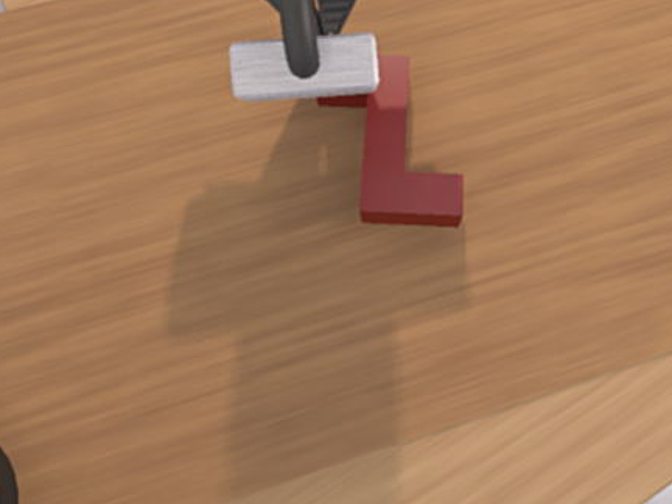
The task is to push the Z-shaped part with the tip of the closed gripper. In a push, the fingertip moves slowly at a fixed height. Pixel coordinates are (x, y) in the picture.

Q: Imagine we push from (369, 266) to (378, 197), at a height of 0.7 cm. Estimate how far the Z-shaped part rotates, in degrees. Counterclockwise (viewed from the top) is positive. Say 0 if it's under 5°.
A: 0
